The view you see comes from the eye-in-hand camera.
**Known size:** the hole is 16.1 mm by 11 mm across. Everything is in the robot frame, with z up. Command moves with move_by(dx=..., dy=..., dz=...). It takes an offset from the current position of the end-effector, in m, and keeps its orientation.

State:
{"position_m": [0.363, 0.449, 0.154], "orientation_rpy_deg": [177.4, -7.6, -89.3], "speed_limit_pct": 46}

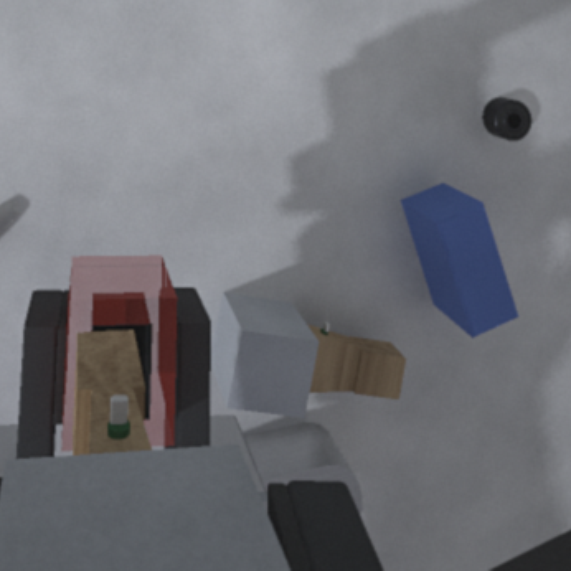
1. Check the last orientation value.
[177.4, -7.6, -89.3]
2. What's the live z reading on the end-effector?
0.154 m
